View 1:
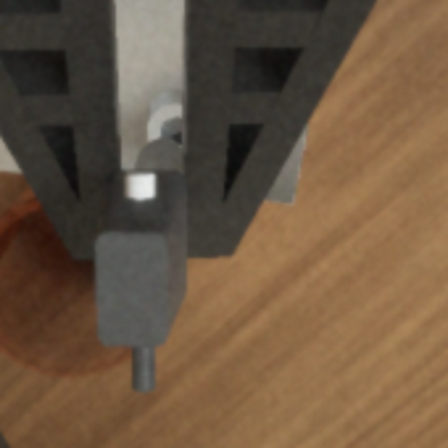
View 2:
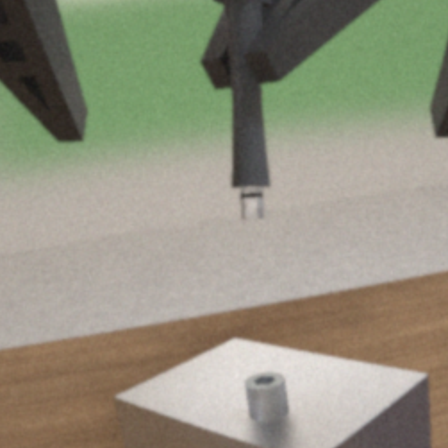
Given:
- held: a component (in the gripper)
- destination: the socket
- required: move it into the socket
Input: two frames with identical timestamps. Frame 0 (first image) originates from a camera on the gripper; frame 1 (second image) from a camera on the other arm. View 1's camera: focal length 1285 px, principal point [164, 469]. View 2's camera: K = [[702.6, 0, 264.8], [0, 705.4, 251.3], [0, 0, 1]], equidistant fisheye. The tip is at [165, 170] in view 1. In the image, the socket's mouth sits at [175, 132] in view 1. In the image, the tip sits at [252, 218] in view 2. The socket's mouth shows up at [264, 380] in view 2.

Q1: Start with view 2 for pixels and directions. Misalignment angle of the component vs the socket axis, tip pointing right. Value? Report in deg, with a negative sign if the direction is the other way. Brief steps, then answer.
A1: Tip at [252, 218]
30 mm back along its center line: [244, 39]
If it were straight, that would be at [228, 34]
The difference has a component of 15.5 px right
At about 6.14 px/mm, that's 15.5 / 6.14 = 2.5 mm
Its rear end leans asin(2.5 / 30) = 5° that way, so its tip points left
=> -5
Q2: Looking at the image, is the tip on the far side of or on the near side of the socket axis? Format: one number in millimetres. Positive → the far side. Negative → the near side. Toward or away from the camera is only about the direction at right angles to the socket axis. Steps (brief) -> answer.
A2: View 2: tip at [252, 218], socket at [264, 380]
View 1: tip at [165, 170], socket at [175, 132]
Let g be the gap along the axis, d the offset away from view 2's camera, and s the offset to the right in view 2
s ≈ 1.6 mm
In view 2 it looks 26.1 mm out along the axis: 0.92 g + 0.4 d = 26.1
In view 1 it looks 3.7 mm out along the axis: 0.31 g - 0.79 d - 0.53 s = 3.7
Solving: g = 26.4 mm, d = 4.6 mm
=> +4.6
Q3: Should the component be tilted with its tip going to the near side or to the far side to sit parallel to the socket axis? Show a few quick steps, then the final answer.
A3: If it were straight, the component would be seen about 80° from end-on
It's seen about 91° from end-on
Its rear end leans 91 - 80 = 11° to the far side, so its tip points to the near side
=> Far side
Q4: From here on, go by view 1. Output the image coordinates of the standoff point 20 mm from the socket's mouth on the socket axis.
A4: [177, 190]
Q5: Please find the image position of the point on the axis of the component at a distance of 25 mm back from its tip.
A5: [153, 211]
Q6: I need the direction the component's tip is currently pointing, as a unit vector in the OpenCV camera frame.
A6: [0.04, -0.36, 0.93]
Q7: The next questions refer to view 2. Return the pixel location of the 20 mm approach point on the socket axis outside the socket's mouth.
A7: [248, 264]
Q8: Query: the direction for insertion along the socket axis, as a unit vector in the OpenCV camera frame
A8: [0.13, 0.97, 0.22]
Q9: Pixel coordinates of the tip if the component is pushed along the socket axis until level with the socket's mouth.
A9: [272, 368]
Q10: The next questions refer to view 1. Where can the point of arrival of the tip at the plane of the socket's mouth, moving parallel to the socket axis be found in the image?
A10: [163, 94]
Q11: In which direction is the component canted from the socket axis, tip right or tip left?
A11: Right
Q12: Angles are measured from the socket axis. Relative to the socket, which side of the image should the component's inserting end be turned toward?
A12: Left
